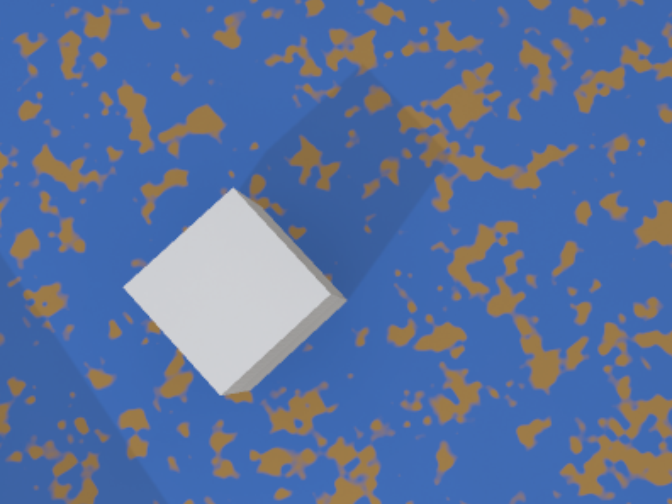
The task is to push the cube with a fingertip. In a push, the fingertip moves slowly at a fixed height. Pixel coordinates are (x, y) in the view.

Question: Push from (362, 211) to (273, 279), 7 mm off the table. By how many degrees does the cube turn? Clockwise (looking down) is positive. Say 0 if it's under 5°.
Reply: 0

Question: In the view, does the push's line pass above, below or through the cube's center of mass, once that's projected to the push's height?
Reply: Through it

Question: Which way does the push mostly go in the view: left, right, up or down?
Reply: left
